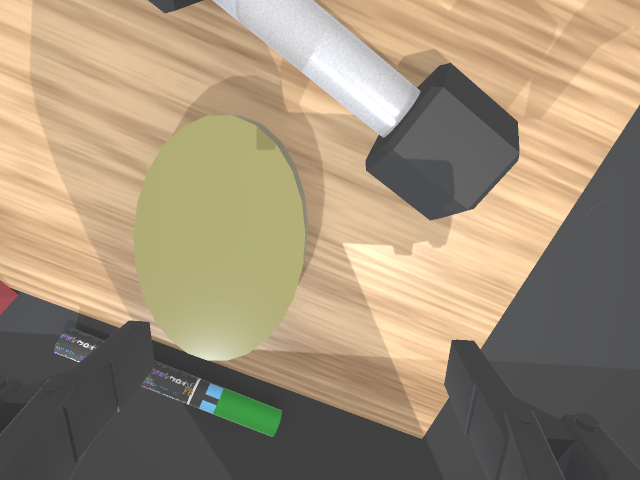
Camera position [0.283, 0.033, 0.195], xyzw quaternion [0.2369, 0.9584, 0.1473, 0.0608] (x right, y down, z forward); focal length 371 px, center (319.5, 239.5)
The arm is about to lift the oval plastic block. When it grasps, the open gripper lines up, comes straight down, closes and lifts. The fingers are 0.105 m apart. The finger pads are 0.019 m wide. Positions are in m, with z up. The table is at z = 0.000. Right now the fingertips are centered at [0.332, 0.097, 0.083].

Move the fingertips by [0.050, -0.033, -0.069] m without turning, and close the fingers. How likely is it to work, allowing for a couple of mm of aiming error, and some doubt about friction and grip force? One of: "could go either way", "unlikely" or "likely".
unlikely
